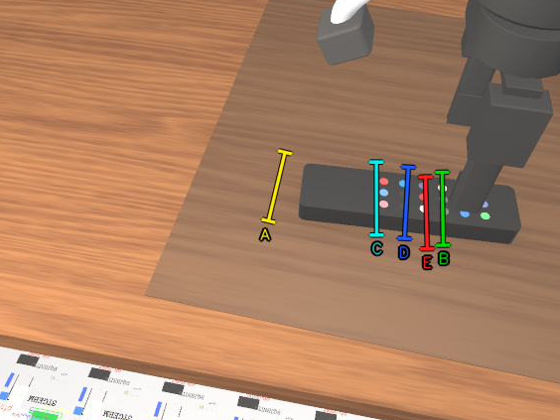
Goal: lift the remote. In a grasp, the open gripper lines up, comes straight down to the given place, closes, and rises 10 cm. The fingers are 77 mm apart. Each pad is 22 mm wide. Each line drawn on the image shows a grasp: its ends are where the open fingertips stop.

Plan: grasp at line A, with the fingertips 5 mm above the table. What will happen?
The fingers miss it, and close on air.
